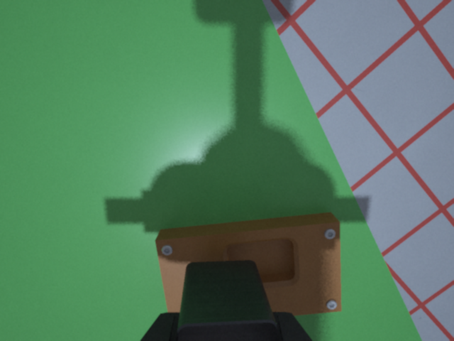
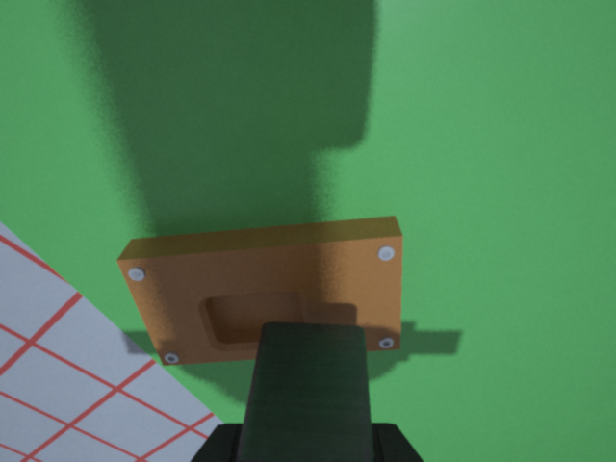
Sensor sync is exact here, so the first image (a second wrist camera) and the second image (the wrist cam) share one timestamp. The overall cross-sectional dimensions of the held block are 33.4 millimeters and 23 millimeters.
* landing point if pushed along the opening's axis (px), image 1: (221, 268)
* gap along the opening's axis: 12 mm
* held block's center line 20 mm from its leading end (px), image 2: (309, 401)

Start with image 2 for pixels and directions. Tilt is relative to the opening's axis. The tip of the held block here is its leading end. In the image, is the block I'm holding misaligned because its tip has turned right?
Yes
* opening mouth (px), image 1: (261, 264)
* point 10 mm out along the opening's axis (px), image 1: (264, 276)
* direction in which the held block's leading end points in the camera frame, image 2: [0.06, -0.58, 0.81]

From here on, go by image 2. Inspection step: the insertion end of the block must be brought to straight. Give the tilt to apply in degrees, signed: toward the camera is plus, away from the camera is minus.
-4°
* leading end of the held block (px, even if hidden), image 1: (221, 283)
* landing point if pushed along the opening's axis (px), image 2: (312, 318)
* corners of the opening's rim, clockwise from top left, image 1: (226, 247), (293, 240), (296, 282), (230, 288)
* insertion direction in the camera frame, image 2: [0.00, -0.52, 0.85]
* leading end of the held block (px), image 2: (313, 345)

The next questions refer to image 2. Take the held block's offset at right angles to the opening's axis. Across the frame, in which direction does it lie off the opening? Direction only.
right
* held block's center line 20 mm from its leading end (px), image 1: (223, 310)
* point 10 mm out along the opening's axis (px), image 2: (252, 344)

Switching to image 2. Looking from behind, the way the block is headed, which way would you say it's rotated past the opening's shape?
Clockwise.

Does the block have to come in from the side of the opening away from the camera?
No

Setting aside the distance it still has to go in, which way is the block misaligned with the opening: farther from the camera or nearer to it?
Nearer
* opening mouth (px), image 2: (255, 322)
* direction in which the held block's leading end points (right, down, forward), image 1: [-0.07, -0.16, 0.98]
